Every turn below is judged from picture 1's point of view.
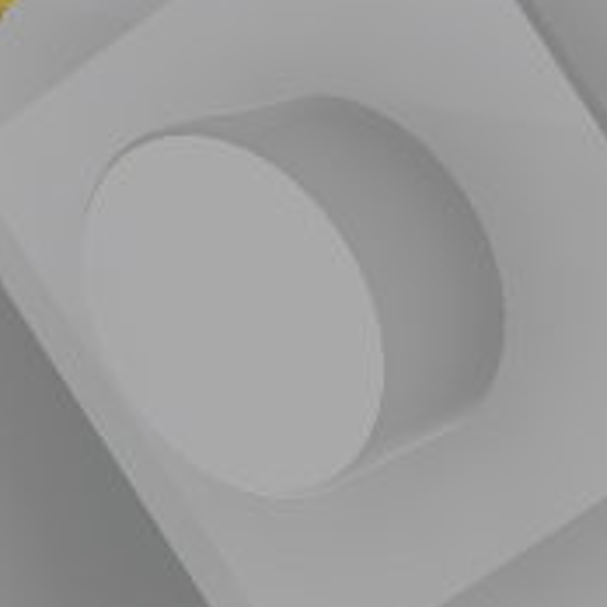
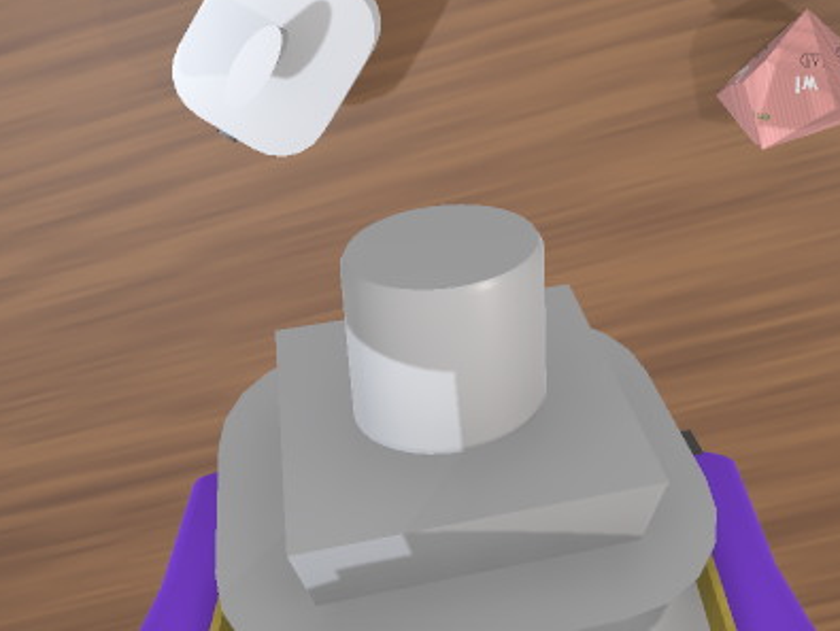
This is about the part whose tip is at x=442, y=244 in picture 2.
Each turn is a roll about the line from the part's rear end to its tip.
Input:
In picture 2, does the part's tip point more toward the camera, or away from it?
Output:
Toward
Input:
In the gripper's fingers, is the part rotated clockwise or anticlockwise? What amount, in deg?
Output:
10.1° anticlockwise
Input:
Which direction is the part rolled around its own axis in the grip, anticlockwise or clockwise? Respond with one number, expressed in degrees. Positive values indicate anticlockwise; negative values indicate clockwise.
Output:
10.1
